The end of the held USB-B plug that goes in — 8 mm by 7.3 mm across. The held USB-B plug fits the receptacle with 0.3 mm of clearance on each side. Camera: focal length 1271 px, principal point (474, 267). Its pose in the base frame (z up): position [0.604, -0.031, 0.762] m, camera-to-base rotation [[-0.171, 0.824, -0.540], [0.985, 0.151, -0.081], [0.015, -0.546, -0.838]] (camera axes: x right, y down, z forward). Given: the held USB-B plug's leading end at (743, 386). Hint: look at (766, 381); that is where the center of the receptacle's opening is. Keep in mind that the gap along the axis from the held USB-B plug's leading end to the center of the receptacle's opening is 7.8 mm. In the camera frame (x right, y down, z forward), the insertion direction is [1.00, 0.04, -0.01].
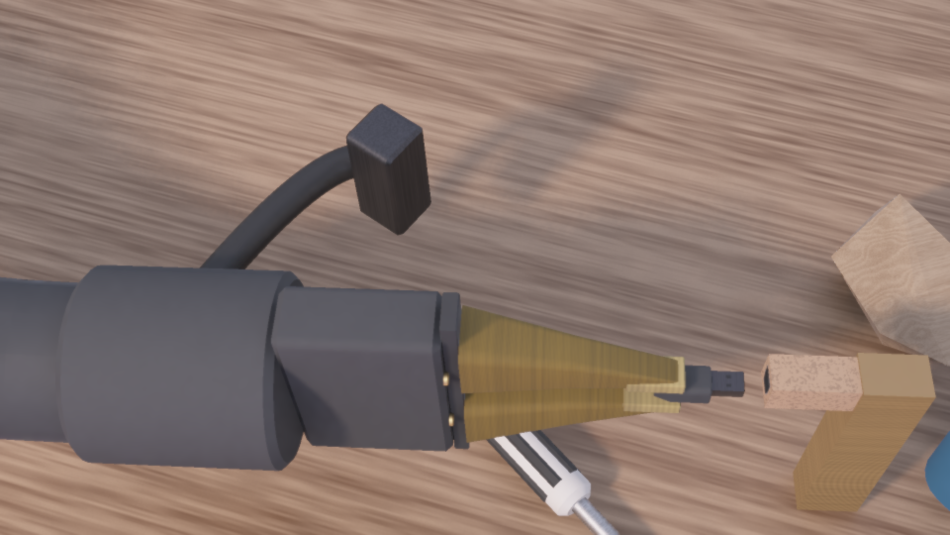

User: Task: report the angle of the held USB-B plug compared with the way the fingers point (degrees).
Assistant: 0 degrees
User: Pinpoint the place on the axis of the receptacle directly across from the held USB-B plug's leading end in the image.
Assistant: (745, 380)
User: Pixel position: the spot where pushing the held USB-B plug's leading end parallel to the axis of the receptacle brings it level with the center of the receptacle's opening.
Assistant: (764, 386)
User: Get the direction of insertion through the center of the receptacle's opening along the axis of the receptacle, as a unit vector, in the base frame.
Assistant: [-0.14, 0.99, 0.00]
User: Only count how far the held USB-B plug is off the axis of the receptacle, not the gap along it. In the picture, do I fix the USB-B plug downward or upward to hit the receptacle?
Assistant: Fix it upward in the picture.
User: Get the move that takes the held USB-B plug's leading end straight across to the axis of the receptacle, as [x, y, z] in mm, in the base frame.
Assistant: [-0.2, 0.0, 4.1]
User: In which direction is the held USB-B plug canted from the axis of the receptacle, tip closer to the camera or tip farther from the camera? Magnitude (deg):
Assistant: closer, 3 degrees
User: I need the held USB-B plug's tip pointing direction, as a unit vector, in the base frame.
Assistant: [-0.11, 0.99, 0.05]
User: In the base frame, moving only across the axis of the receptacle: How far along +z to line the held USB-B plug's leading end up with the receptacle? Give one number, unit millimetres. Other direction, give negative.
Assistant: 4
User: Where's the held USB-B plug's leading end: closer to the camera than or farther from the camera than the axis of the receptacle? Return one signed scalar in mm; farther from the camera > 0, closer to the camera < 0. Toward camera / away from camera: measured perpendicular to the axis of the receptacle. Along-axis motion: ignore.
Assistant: 3
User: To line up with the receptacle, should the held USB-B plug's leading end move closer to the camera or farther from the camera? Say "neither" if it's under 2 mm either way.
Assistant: closer
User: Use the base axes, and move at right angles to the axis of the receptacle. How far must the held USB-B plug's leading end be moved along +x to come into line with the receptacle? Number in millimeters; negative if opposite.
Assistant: 0
